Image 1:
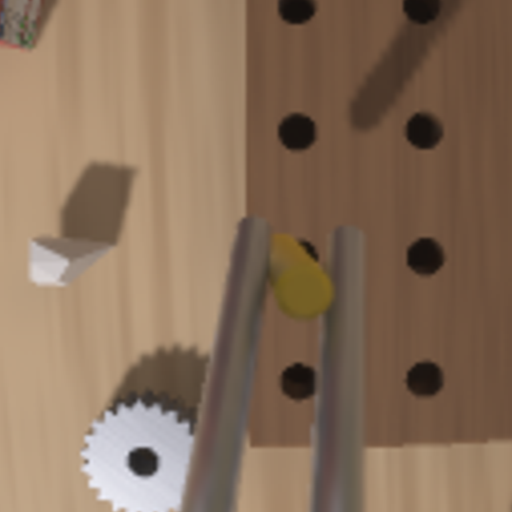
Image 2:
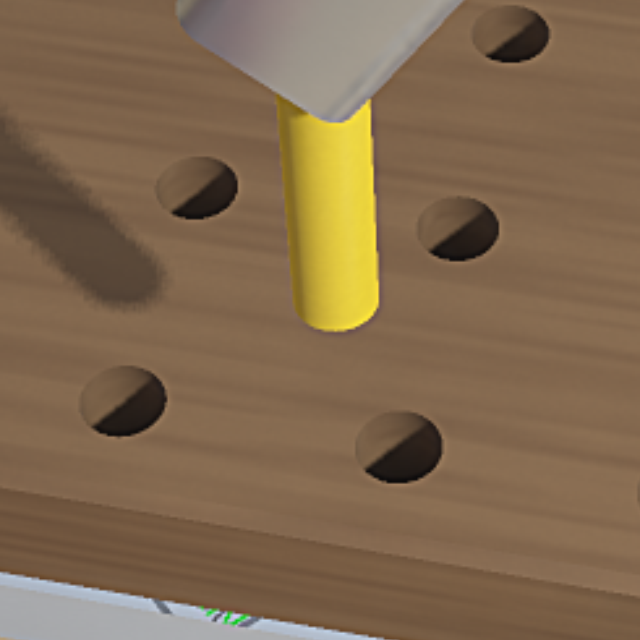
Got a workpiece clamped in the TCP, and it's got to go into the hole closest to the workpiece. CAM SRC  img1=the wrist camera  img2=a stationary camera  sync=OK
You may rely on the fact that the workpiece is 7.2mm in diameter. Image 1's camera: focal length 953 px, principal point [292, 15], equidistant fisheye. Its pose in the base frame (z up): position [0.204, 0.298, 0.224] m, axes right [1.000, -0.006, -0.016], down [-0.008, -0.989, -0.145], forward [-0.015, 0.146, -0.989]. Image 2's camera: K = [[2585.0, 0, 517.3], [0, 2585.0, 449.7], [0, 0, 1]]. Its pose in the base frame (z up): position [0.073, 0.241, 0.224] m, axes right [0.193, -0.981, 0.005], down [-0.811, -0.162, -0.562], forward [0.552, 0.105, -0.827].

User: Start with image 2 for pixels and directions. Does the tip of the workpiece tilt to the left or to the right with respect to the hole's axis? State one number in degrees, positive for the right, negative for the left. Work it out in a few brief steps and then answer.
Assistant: Tip at [336, 306]
20 mm back along its center line: [325, 133]
If it were straight, that would be at [322, 149]
The difference has a component of 3.6 px to the right
At about 12.96 px/mm, that's 3.6 / 12.96 = 0.3 mm
Its back end leans asin(0.3 / 20) = 1° that way, so its tip points to the left
Answer: -1
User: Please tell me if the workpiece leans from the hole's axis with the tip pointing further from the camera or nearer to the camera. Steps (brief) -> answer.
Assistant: If it were straight, the workpiece would be seen about 38° from end-on
It's seen about 42° from end-on
Its back end leans 42 - 38 = 4° further from the camera, so its tip points nearer to the camera
Answer: nearer
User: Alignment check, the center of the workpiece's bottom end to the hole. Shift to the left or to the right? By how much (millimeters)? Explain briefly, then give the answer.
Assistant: Tip at [336, 306], hole at [398, 446]
Gap along the axis ≈ 24.1 mm
Pushed straight in, it lands at [350, 467]
Its miss has a component of 50.0 px to the left
Scale that way ≈ 10.94 px/mm
Offset = 50.0 / 10.94 = 4.6 mm
Answer: right, 4.6 mm
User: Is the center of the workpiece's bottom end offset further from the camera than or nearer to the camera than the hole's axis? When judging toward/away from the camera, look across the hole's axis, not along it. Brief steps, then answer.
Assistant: Tip at [336, 306], hole at [398, 446]
Gap along the axis ≈ 24.1 mm
Pushed straight in, it lands at [350, 467]
Its miss has a component of 16.7 px nearer to the camera
Scale that way ≈ 9.04 px/mm
Offset = 16.7 / 9.04 = 1.8 mm
Answer: nearer
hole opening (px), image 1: [298, 258]
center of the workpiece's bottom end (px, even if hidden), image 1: [279, 252]
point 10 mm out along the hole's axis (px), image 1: [297, 264]
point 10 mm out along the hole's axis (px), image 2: [395, 383]
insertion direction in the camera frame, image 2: [0.00, 0.56, 0.83]
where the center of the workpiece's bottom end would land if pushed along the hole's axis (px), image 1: [283, 240]
